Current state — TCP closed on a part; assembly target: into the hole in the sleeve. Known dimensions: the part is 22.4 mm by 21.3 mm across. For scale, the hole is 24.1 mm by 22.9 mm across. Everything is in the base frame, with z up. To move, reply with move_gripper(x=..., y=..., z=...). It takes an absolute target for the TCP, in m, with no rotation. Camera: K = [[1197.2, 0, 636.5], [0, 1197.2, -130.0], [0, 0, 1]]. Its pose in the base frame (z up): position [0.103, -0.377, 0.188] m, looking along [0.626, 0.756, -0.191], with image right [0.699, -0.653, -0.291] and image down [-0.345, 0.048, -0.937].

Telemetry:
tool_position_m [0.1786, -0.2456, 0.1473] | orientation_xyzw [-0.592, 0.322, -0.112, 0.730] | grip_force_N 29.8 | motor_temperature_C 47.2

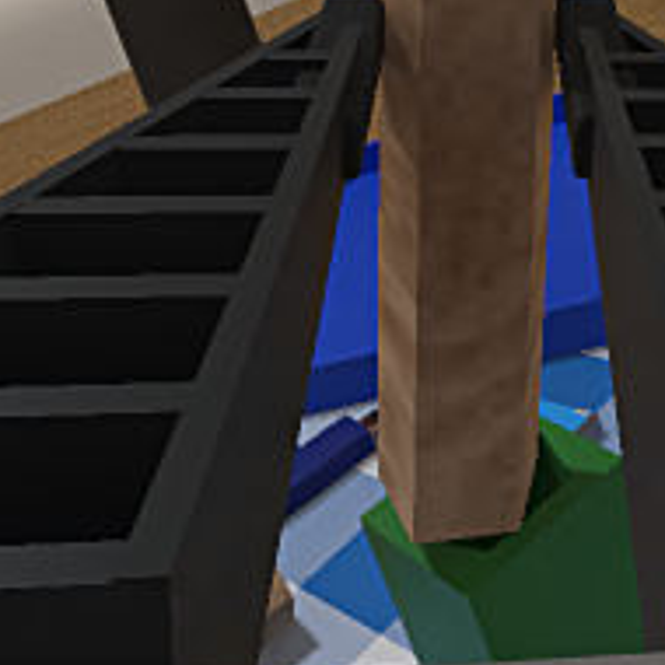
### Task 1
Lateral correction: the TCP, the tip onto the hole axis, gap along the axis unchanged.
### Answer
move_gripper(x=0.1827, y=-0.2447, z=0.1473)
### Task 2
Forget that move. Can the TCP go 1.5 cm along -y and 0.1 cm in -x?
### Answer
move_gripper(x=0.1776, y=-0.2606, z=0.1473)
